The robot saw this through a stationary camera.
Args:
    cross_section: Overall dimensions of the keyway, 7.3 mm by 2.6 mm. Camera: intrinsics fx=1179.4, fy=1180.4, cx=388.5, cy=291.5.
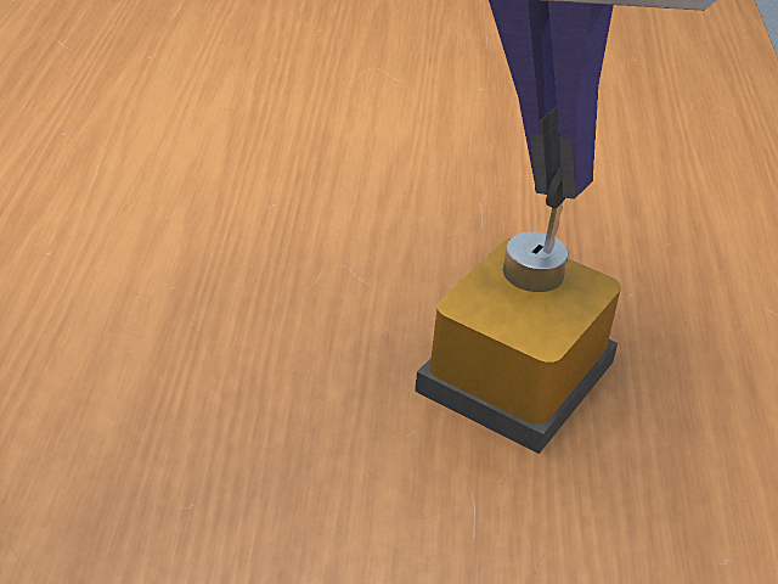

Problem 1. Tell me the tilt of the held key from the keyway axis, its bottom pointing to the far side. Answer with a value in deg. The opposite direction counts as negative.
14
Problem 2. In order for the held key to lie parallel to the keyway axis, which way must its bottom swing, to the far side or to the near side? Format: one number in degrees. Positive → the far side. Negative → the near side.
-14
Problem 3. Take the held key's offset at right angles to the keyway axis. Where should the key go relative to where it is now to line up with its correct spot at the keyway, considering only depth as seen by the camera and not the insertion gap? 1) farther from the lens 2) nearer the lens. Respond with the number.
1
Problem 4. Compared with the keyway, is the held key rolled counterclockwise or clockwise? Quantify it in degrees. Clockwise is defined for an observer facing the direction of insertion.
Can't tell exactly from this view: probably between 16 degrees clockwise and 15 degrees counterclockwise. A closer look or another angle would help.
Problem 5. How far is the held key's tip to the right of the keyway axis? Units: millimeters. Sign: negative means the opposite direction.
4.7
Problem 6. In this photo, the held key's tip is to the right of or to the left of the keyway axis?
Right
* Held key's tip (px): (548, 251)
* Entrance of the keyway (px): (537, 249)
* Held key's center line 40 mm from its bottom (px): (561, 190)
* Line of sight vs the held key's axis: 40 degrees
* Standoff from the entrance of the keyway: 1.6 mm
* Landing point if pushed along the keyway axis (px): (547, 254)
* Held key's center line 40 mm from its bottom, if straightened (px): (562, 174)
